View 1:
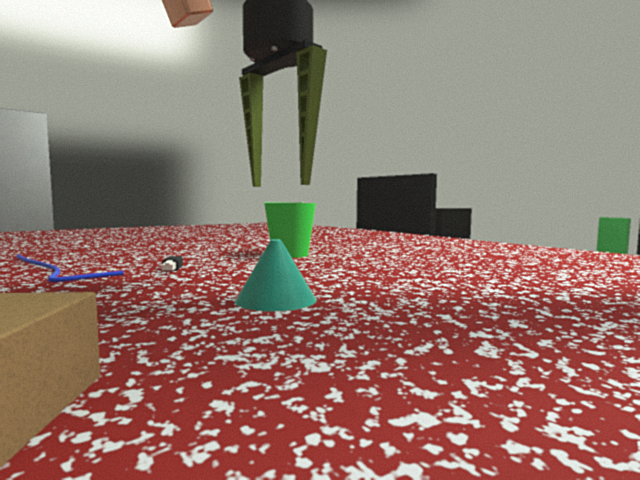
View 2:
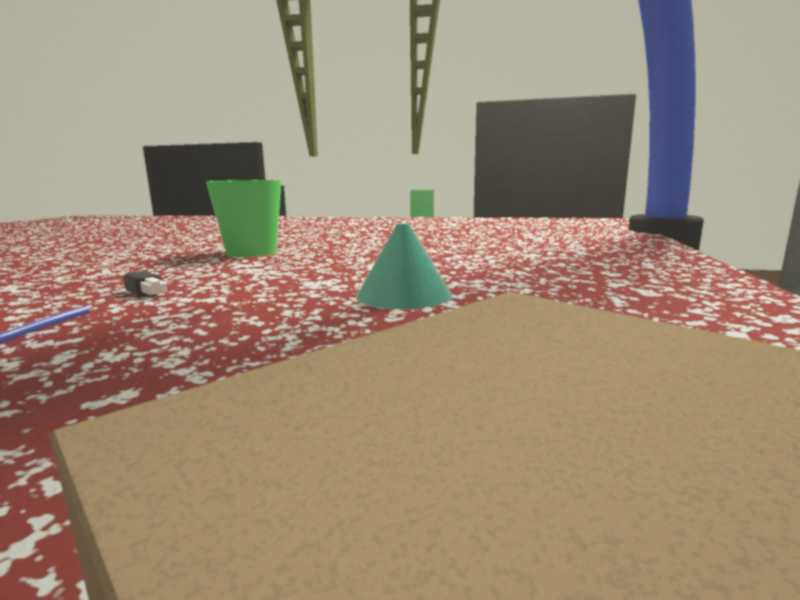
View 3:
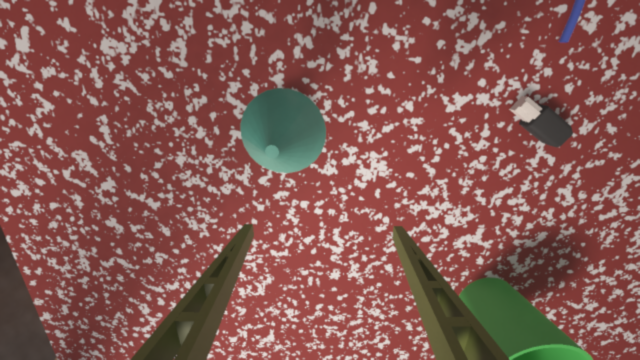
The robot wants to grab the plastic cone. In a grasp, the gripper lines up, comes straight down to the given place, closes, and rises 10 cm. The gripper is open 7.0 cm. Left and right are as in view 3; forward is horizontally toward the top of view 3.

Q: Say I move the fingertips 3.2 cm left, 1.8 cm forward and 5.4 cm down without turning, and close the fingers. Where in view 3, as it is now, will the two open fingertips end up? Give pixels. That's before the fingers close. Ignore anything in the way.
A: (222, 161) and (328, 162)

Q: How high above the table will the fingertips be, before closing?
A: 4.2 cm

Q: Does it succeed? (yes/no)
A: no
